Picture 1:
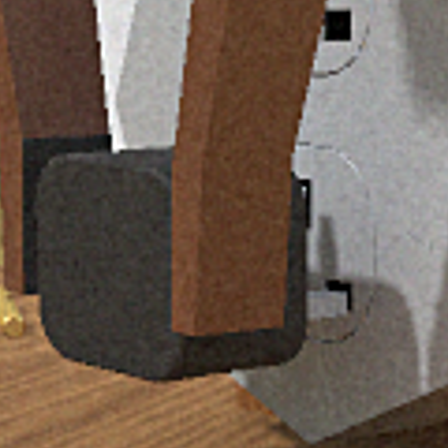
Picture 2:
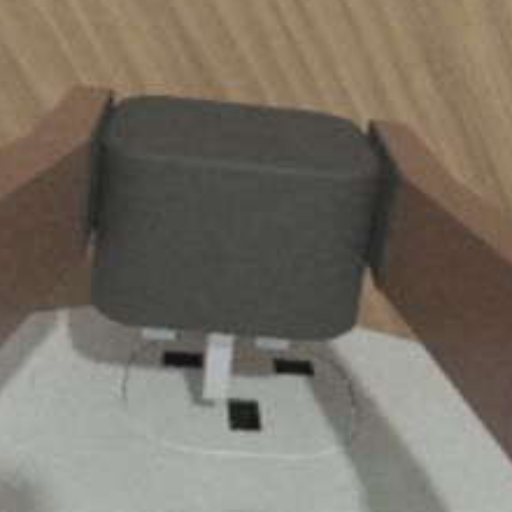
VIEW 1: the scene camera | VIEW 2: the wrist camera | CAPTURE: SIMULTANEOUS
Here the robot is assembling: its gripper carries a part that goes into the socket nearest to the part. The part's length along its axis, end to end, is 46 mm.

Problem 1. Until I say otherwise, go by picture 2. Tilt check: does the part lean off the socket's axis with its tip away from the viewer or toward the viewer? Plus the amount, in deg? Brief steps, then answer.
Tip at (214, 366)
30 mm back along its center line: (232, 215)
If it were straight, that would be at (234, 217)
The difference has a component of 1.1 px away from the viewer
At about 2.16 px/mm, that's 1.1 / 2.16 = 0.5 mm
Its rear end leans asin(0.5 / 30) = 1° that way, so its tip points toward the viewer
Final answer: Toward, 1°
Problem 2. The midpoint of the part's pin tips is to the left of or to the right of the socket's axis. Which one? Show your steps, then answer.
Tip at (214, 366), socket at (241, 390)
Gap along the axis ≈ 4.8 mm
Pushed straight in, it lands at (211, 389)
Its miss has a component of 30.0 px to the left
Scale that way ≈ 5.34 px/mm
Offset = 30.0 / 5.34 = 5.6 mm
Final answer: Left
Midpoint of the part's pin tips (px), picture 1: (301, 245)
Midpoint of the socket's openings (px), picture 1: (302, 242)
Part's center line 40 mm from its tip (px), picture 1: (132, 264)
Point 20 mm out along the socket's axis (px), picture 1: (220, 249)
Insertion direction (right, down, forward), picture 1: [0.73, -0.13, 0.67]
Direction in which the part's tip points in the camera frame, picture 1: [0.72, -0.15, 0.67]
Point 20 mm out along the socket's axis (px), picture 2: (255, 295)
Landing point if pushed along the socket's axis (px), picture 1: (320, 244)
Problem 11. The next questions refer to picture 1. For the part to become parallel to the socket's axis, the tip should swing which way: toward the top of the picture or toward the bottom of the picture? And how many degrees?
Down, 1°
